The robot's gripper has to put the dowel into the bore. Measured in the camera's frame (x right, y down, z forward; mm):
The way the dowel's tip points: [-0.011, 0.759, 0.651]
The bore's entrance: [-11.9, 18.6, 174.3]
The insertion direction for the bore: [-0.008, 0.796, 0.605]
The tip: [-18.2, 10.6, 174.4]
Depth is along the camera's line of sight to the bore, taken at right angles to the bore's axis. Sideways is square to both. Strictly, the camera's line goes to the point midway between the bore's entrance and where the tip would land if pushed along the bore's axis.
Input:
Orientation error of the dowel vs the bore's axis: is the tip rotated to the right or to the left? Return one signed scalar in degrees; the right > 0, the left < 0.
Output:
0

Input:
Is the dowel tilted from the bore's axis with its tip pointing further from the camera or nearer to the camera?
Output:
further

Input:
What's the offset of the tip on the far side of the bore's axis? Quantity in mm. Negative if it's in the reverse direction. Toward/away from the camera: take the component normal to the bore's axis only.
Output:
5.5

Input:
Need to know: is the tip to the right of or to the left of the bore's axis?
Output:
left
